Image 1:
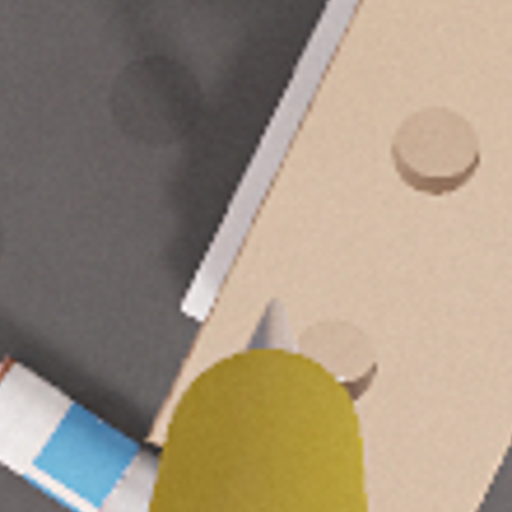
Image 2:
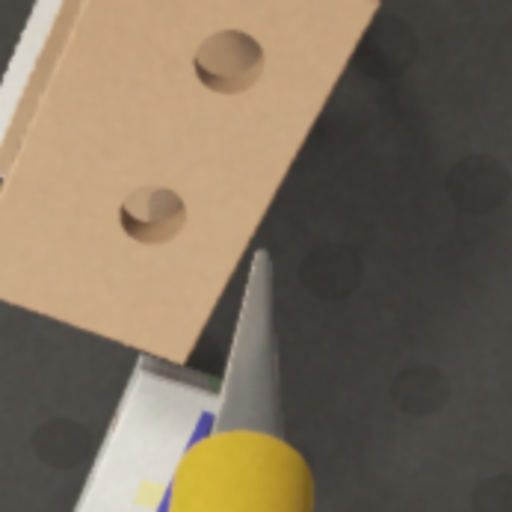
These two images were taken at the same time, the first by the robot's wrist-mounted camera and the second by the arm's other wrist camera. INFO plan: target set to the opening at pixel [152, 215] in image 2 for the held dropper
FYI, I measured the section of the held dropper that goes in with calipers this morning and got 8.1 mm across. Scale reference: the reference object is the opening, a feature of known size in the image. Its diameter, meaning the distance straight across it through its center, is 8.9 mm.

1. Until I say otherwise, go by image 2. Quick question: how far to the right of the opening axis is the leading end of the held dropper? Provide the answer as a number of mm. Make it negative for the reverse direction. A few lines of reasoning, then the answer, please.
Tip at (262, 255), opening at (152, 215)
Gap along the axis ≈ 28.4 mm
Pushed straight in, it lands at (250, 162)
Its miss has a component of 100.1 px right
Scale that way ≈ 7.61 px/mm
Offset = 100.1 / 7.61 = 13.2 mm
So: 13.2
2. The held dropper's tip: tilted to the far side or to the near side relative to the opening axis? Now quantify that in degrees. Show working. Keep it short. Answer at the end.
Tip at (262, 255)
30 mm back along its center line: (249, 407)
If it were straight, that would be at (279, 387)
The difference has a component of 19.2 px to the far side
At about 8.51 px/mm, that's 19.2 / 8.51 = 2.3 mm
Its back end leans asin(2.3 / 30) = 4° that way, so its tip points to the near side
So: 4° to the near side
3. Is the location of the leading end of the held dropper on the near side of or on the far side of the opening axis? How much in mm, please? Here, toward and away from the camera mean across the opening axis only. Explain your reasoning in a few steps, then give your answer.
Image 2: tip at (262, 255), opening at (152, 215)
Image 1: tip at (275, 307), opening at (436, 150)
Let g be the gap along the axis, d the offset away from image 2's camera, and s the offset to the right in image 2
s ≈ 13.2 mm
In image 2 it looks 4.5 mm out along the axis: 0.41 g + 0.91 d - 0.07 s = 4.5
In image 1 it looks 15.6 mm out along the axis: 0.22 g - 0.95 d + 0.2 s = 15.6
Solving: g = 28.7 mm, d = -7.0 mm
So: 7.0 mm to the near side
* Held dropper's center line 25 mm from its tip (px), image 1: (269, 380)
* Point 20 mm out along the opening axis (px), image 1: (427, 200)
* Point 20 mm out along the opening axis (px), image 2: (152, 281)
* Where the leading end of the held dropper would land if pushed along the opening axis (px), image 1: (307, 223)
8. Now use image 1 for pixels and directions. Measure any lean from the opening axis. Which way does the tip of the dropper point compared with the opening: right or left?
Left
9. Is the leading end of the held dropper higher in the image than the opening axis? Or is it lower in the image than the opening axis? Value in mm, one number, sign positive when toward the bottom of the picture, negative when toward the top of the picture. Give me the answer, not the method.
7.3
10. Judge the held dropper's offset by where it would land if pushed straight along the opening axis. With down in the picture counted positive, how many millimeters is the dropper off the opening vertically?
7.3 mm
